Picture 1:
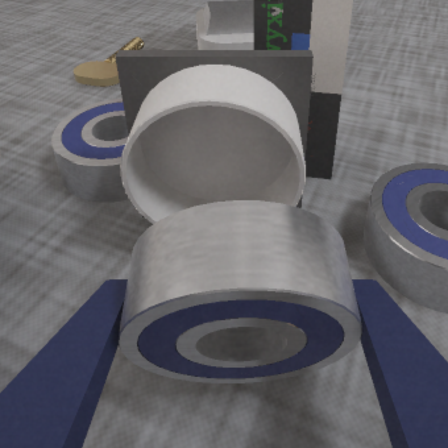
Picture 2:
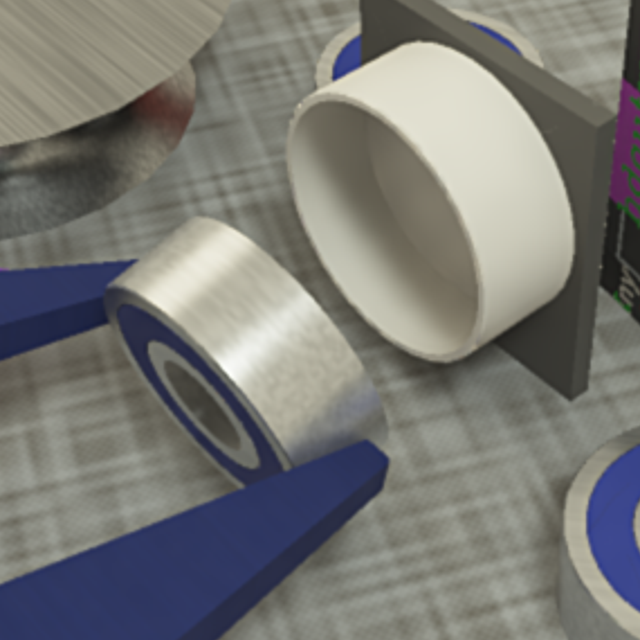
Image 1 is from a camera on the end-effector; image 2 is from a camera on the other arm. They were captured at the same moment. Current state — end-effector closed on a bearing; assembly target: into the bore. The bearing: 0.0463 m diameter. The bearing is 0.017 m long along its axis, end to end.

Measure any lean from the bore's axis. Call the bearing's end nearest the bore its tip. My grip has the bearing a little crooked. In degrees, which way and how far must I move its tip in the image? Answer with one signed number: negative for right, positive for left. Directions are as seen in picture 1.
-3°

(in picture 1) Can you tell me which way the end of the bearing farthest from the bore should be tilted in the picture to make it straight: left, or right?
Left

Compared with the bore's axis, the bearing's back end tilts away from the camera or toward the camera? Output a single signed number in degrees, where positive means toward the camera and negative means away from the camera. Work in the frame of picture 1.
-11

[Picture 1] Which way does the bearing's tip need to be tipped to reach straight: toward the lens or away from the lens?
Away from the lens, by 11°.
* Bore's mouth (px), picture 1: [213, 179]
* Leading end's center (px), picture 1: [239, 262]
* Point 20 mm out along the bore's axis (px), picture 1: [207, 236]
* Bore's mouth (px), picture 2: [380, 229]
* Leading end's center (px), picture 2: [282, 335]
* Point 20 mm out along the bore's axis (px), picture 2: [285, 285]
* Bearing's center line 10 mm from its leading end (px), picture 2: [235, 376]
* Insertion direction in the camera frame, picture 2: [0.77, -0.44, 0.46]
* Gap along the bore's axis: 26.8 mm
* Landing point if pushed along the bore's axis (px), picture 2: [411, 256]
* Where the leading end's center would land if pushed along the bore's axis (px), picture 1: [241, 182]
